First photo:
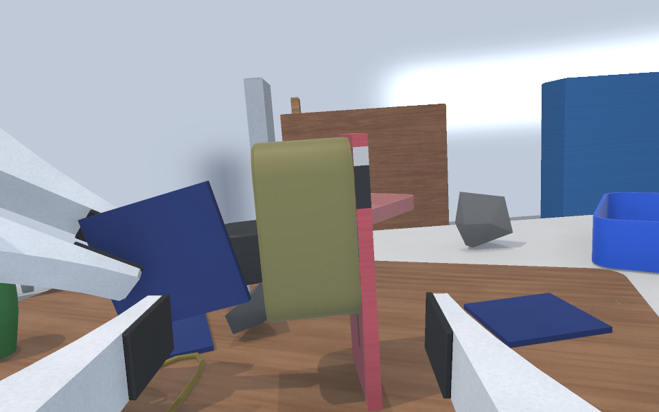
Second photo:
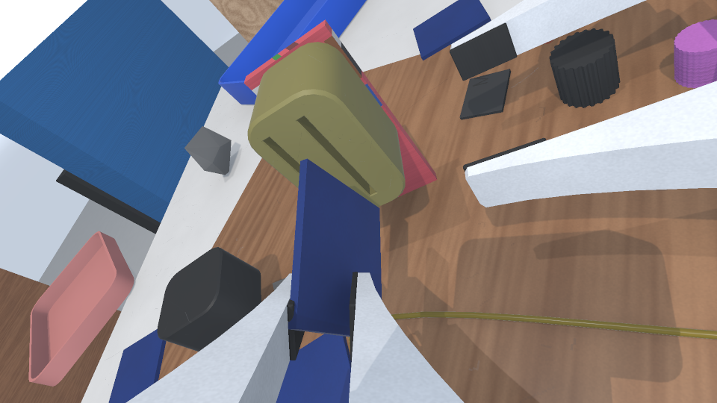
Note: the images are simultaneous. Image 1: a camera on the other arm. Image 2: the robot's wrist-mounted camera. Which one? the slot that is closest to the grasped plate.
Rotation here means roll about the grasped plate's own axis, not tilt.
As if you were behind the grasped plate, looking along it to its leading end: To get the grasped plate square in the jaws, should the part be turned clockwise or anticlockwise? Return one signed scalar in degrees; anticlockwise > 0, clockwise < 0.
-31
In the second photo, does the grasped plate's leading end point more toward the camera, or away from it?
away
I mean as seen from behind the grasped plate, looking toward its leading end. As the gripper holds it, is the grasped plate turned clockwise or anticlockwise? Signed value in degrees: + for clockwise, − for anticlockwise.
-31
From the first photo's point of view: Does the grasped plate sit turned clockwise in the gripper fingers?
yes
